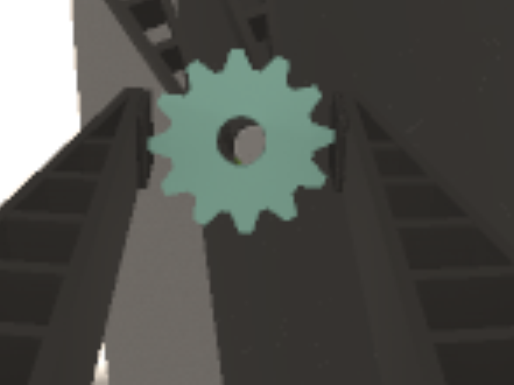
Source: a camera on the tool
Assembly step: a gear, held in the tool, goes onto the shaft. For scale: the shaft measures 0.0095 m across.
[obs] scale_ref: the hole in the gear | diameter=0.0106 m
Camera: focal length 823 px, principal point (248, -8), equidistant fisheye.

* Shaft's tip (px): (255, 146)
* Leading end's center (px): (241, 141)
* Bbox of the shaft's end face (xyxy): [237, 129, 272, 164]
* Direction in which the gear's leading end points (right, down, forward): [-0.01, 0.18, 0.98]
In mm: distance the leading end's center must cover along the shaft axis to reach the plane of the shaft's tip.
Unclear from nearly end-on: about 0 to 12 mm. A look from the side would help.
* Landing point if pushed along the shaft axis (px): (241, 141)
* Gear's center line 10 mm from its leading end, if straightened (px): (241, 140)
